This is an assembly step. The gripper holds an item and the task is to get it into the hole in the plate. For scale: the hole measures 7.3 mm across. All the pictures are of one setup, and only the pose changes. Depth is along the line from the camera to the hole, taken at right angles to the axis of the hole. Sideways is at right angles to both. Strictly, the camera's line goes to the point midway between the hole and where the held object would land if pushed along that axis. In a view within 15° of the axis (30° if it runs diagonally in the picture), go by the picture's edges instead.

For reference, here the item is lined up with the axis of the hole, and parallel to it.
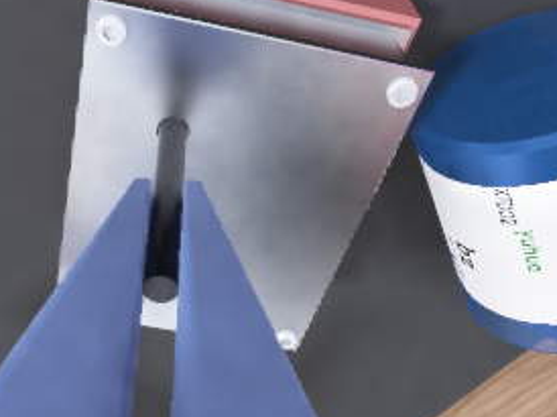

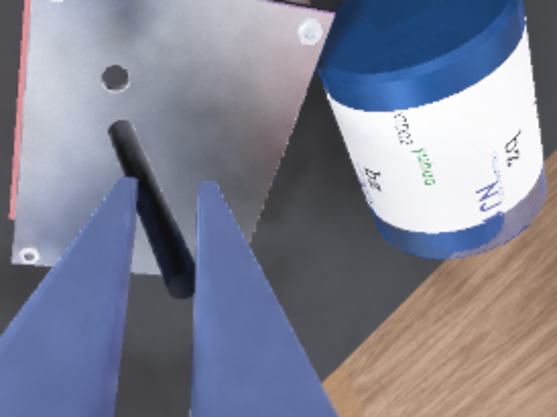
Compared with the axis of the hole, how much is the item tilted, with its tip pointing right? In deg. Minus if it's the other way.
-9
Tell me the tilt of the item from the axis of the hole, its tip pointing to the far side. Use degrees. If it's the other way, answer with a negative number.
-1
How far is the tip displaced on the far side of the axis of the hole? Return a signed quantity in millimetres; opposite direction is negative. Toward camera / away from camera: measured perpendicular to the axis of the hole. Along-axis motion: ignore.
0
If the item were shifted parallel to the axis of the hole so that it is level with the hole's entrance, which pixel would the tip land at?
(115, 79)

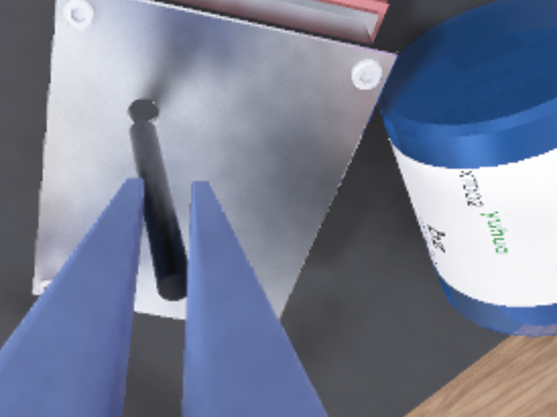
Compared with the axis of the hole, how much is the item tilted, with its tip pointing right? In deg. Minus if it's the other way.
-10
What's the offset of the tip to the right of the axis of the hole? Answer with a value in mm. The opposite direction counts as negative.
0
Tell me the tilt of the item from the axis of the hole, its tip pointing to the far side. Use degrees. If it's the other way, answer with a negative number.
2
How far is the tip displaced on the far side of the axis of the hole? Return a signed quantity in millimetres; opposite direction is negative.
2
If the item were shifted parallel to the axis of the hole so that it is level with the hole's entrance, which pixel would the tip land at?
(144, 120)

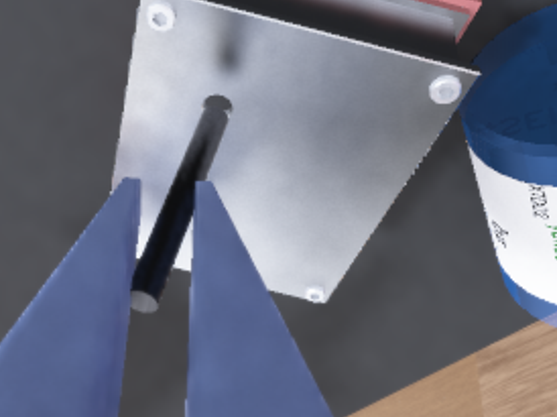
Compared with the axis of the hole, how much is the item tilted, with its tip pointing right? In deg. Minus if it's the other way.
8
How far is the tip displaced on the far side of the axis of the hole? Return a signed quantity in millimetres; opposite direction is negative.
-6
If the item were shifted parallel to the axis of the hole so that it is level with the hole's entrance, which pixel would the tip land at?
(220, 89)

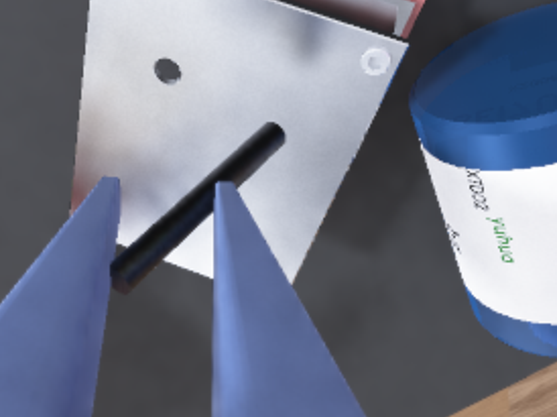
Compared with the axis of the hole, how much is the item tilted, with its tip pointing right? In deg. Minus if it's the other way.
18
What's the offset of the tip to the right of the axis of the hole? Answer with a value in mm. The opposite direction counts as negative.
30
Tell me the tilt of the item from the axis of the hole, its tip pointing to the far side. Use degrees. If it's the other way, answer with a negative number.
-12
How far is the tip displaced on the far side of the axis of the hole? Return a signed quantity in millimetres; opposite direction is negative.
-13
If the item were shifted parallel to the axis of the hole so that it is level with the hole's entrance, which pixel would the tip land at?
(291, 88)

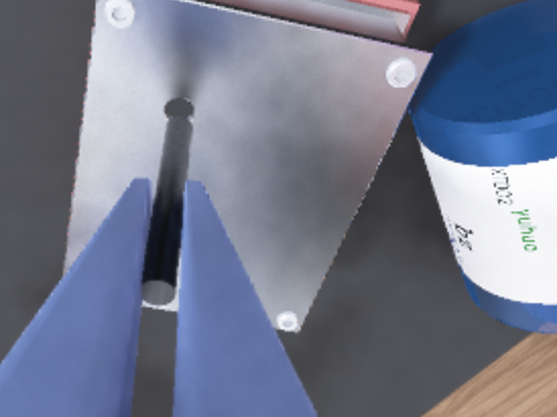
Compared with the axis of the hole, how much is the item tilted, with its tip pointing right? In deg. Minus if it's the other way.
2
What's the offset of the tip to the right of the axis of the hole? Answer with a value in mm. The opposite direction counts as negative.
0
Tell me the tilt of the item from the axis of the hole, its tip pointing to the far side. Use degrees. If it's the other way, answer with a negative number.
-2
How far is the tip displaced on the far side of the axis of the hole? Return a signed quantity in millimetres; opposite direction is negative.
0
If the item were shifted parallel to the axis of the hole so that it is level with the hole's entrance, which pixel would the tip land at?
(180, 112)

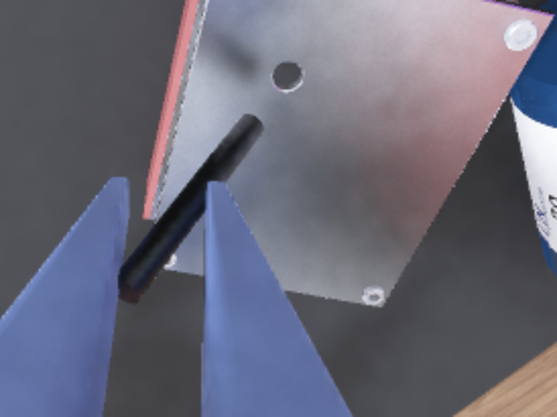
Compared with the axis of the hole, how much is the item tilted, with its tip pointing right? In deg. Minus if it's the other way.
29
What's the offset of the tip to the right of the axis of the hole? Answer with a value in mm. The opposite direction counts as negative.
-10
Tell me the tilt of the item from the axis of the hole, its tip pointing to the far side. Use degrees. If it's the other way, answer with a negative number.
-3
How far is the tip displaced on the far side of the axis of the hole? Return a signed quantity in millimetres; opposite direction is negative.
3
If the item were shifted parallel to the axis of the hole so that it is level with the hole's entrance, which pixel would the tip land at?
(248, 94)

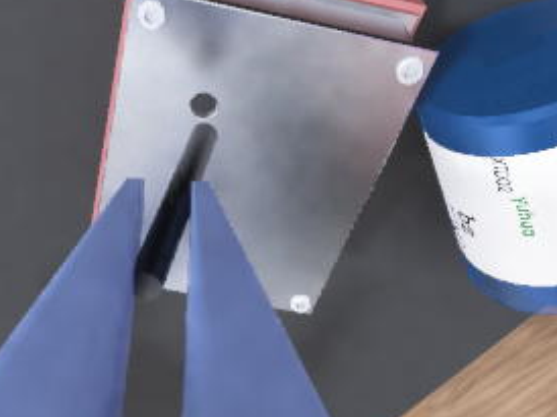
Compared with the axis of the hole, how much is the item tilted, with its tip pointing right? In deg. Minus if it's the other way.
11
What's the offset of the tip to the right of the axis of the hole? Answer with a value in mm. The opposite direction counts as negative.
0
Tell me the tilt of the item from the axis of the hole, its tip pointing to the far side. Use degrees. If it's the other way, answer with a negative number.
1
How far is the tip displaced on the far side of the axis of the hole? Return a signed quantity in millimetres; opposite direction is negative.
-4
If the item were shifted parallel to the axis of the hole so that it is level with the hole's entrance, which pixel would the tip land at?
(205, 92)
